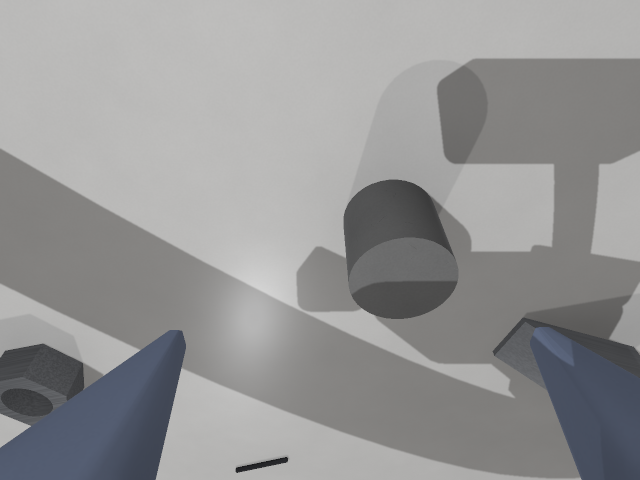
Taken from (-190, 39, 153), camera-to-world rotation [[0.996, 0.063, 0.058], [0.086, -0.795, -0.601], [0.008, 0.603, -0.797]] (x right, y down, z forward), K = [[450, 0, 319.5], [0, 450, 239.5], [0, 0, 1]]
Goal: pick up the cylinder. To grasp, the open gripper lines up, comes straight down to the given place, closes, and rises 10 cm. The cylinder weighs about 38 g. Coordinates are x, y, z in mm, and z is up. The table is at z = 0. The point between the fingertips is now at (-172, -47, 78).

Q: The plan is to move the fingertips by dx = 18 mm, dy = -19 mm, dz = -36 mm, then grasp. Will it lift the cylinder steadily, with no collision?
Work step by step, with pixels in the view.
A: Open fingertips: (268, 295) and (524, 293)
Their height above the table: 42 mm
Way in: clear.
Between the pads: nothing. They close 5 mm short of it.
Answer: No

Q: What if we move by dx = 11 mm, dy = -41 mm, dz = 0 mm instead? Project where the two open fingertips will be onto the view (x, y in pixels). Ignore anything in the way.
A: (232, 428) and (517, 425)

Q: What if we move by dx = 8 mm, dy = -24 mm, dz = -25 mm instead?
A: (233, 328) and (500, 326)

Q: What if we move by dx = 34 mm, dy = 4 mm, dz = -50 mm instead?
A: (320, 219) and (578, 217)
